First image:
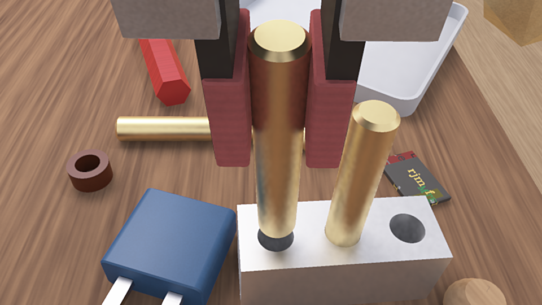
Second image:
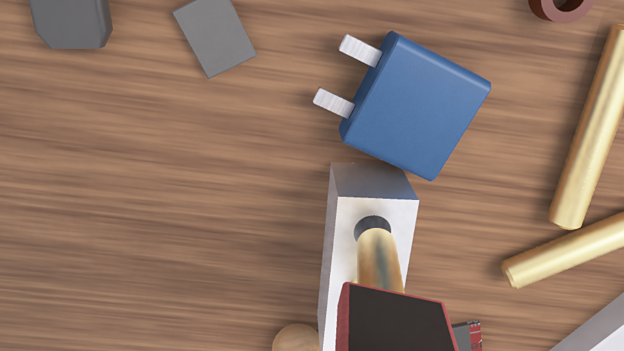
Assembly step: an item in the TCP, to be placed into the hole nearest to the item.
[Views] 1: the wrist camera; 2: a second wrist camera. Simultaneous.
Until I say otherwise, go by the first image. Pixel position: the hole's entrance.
[275, 235]

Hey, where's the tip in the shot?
[276, 222]

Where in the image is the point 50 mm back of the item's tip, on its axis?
[278, 138]

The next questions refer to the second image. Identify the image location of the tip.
[376, 244]

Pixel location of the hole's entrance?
[372, 232]

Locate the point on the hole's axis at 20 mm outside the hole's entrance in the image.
[381, 261]

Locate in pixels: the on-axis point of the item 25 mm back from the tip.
[379, 280]

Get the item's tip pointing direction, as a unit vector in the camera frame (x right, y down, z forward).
[0.08, -0.32, 0.94]

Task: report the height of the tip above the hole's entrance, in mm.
8.7 mm

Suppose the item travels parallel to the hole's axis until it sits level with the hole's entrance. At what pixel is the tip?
[372, 232]

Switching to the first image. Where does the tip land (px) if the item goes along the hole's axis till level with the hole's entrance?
[275, 235]

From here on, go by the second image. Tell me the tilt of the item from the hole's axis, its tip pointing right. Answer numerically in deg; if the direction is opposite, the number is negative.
5

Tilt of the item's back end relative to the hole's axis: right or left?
Left

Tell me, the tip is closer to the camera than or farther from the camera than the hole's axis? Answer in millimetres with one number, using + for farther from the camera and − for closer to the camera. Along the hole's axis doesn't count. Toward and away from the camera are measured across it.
0.0

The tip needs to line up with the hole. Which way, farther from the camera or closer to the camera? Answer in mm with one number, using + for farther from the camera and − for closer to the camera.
0.0

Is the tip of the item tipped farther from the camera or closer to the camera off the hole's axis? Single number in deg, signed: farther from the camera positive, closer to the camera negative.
6

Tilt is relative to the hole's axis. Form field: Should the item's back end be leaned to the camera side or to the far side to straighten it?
The back end should be leaned 6° to the far side.
